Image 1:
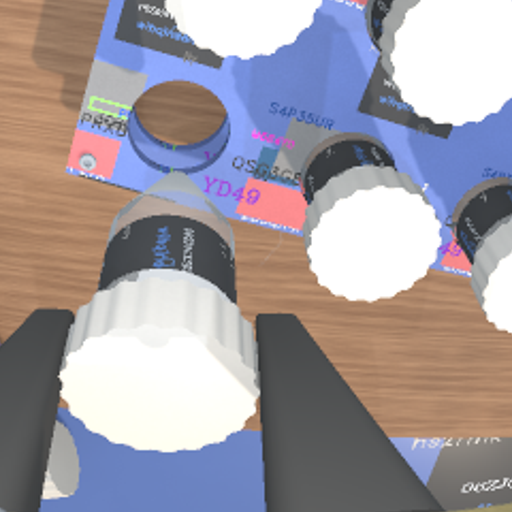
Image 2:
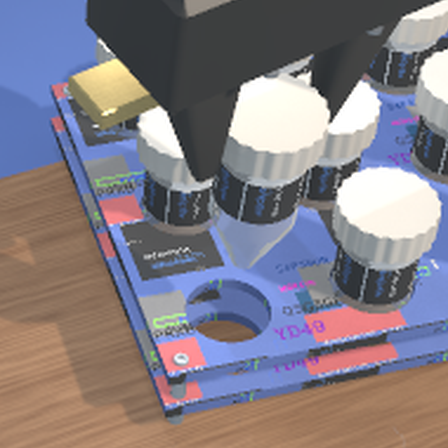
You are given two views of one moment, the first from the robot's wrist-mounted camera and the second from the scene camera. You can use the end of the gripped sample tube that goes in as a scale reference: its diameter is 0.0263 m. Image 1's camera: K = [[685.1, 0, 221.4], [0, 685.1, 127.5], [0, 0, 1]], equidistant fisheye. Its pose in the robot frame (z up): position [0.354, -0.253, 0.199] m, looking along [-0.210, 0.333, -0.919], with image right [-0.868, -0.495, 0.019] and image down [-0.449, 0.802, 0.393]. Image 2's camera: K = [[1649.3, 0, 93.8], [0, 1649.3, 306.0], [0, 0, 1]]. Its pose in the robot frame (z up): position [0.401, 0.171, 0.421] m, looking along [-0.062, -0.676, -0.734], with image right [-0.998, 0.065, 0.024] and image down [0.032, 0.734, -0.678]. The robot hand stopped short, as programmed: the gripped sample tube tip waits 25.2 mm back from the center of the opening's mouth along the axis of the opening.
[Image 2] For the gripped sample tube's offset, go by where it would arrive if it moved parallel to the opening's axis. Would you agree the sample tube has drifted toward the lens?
Yes
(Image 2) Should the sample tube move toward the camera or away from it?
away
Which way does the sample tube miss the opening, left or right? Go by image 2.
right
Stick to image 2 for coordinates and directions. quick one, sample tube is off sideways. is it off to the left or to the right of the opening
to the right
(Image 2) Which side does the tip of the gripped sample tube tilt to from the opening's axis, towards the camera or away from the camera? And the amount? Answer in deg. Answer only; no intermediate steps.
3.8 deg away
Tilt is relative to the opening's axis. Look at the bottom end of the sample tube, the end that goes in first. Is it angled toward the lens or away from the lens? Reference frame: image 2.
away
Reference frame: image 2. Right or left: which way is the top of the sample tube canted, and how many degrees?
Right, 2.5 degrees
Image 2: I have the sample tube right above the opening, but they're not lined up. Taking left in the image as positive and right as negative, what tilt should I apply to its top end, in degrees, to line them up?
2.5°
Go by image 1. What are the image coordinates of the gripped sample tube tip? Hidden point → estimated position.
(176, 182)
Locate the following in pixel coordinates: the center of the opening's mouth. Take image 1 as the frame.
(178, 129)
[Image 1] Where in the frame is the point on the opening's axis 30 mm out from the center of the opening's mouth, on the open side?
(173, 180)
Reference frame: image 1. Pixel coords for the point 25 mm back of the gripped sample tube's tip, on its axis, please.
(171, 246)
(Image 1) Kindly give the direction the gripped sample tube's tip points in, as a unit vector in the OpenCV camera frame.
[-0.01, -0.46, 0.89]
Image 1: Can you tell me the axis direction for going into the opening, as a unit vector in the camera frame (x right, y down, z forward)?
[-0.02, -0.39, 0.92]
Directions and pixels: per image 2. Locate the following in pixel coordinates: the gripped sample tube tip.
(242, 261)
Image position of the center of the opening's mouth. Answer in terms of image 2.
(228, 310)
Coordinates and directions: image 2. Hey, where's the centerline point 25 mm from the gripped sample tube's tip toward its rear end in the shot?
(253, 207)
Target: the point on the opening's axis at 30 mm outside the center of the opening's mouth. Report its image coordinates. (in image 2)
(236, 244)
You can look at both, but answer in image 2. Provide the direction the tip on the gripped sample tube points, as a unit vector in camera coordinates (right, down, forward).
[-0.06, 0.62, 0.78]
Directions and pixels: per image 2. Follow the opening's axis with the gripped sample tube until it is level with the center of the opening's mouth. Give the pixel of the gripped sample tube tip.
(235, 315)
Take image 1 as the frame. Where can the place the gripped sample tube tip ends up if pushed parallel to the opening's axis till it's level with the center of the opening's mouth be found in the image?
(180, 139)
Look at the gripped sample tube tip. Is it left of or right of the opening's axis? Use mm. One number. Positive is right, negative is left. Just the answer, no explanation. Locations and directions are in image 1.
1
